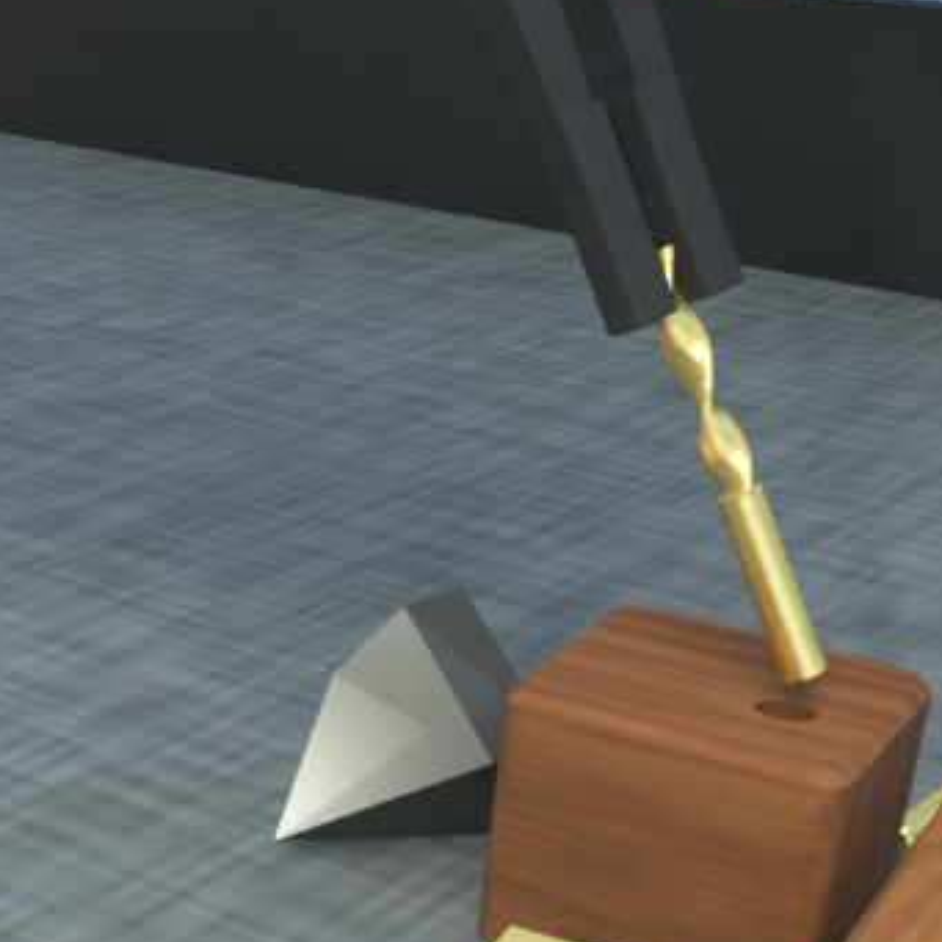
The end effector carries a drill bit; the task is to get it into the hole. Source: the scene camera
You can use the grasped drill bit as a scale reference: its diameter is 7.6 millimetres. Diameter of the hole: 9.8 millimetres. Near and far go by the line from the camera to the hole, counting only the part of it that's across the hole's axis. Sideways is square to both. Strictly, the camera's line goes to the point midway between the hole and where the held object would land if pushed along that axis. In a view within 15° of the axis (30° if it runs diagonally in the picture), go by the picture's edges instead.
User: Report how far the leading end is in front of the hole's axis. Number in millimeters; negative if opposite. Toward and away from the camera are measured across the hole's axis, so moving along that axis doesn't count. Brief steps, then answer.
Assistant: Leading end at (806, 678), hole at (786, 708)
Gap along the axis ≈ 4.8 mm
Pushed straight in, it lands at (801, 704)
Its miss has a component of 6.5 px away from the viewer
Scale that way ≈ 2.26 px/mm
Offset = 6.5 / 2.26 = 2.9 mm
=> -2.9
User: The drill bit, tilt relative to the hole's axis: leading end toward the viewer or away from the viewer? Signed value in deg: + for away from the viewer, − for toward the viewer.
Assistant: -7
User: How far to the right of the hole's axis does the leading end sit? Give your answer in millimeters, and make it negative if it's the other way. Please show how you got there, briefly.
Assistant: Leading end at (806, 678), hole at (786, 708)
Gap along the axis ≈ 4.8 mm
Pushed straight in, it lands at (801, 704)
Its miss has a component of 14.4 px to the right
Scale that way ≈ 6.25 px/mm
Offset = 14.4 / 6.25 = 2.3 mm
=> 2.3
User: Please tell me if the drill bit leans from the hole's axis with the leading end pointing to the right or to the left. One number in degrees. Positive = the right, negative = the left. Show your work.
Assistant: Leading end at (806, 678)
50 mm back along its center line: (705, 399)
If it were straight, that would be at (861, 388)
The difference has a component of 153.0 px to the left
At about 6.48 px/mm, that's 153.0 / 6.48 = 23.6 mm
Its tail end leans asin(23.6 / 50) = 28° that way, so its leading end points to the right
=> 28
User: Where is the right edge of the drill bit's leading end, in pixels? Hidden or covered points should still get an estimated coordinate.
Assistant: (824, 672)
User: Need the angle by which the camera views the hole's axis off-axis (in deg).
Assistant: 68°
